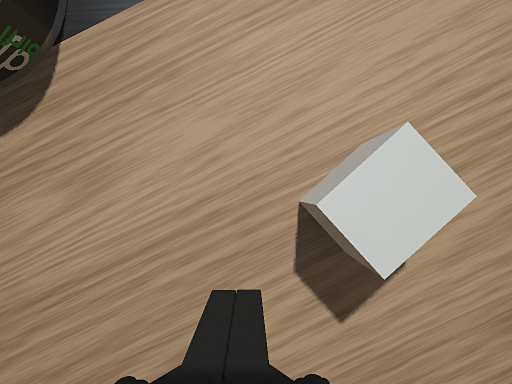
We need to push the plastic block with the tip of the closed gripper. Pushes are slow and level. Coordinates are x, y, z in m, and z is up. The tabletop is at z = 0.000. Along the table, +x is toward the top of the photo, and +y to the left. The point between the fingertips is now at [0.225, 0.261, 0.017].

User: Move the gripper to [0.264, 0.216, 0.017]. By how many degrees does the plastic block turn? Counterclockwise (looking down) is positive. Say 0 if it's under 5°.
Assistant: 0
